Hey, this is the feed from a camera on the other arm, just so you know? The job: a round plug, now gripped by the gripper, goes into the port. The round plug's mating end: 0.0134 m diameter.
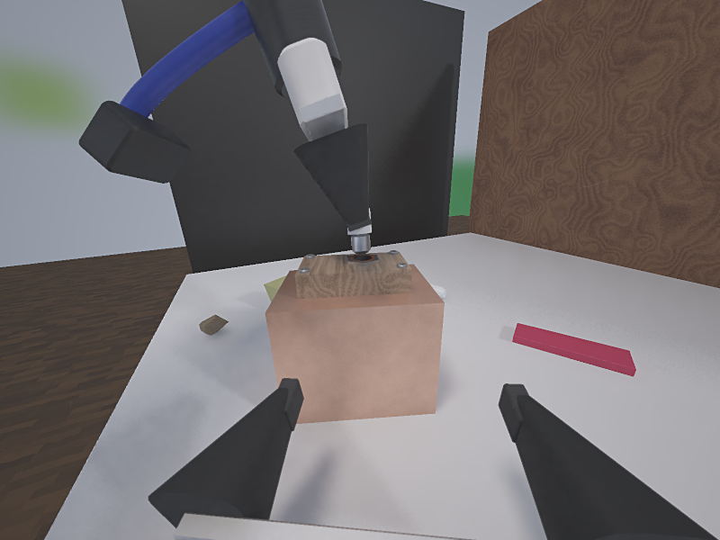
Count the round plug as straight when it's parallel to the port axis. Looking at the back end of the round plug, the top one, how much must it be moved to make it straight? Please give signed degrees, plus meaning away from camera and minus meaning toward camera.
-7°
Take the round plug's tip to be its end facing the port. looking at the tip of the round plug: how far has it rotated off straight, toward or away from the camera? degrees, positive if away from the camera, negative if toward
-7°
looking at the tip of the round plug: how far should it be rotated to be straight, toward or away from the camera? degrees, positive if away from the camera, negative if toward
+7°
